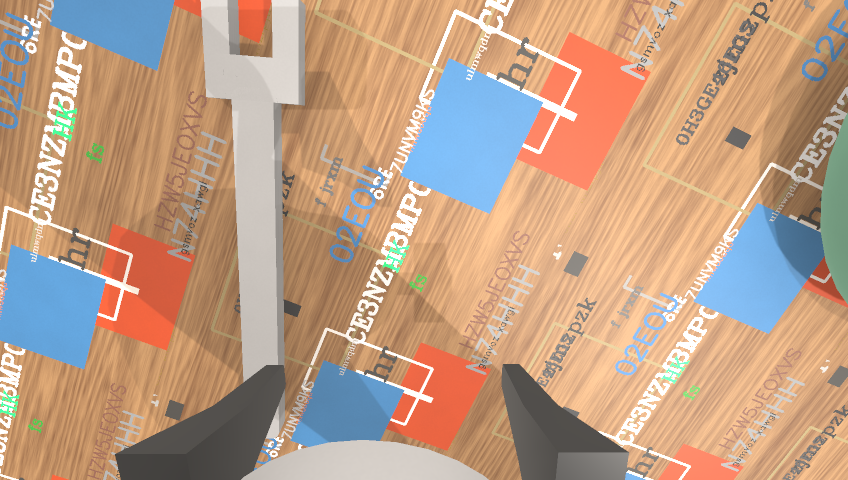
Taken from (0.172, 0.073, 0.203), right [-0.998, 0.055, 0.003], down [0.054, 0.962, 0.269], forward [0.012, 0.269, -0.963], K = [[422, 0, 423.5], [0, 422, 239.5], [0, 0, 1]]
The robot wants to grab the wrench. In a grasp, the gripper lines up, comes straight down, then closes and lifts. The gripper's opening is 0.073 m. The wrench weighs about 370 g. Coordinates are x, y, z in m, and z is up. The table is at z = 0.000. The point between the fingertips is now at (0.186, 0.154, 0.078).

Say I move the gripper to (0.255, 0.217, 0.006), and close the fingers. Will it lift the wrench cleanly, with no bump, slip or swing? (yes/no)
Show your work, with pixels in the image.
Open fingertips: (216, 404) and (350, 404)
Their height above the table: 0.006 m
Way in: clear.
The fingers overlap it by 0.005 m from their tips.
Width at the pads: 0.017 m
Once gripped, the pads press on it head-on.
Weight: about 370 g
Center of mass: (260, 224), 0.101 m horizontally from the middle of where it's gripped
That's more twist than the pads can resist.
Answer: no
